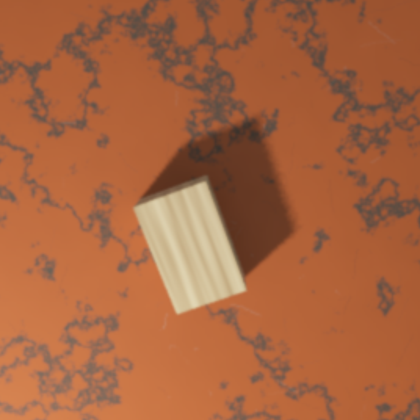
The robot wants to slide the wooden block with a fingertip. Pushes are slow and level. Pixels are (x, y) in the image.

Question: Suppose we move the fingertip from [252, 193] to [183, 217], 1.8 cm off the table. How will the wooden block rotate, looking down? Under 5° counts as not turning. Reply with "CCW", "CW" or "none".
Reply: CCW
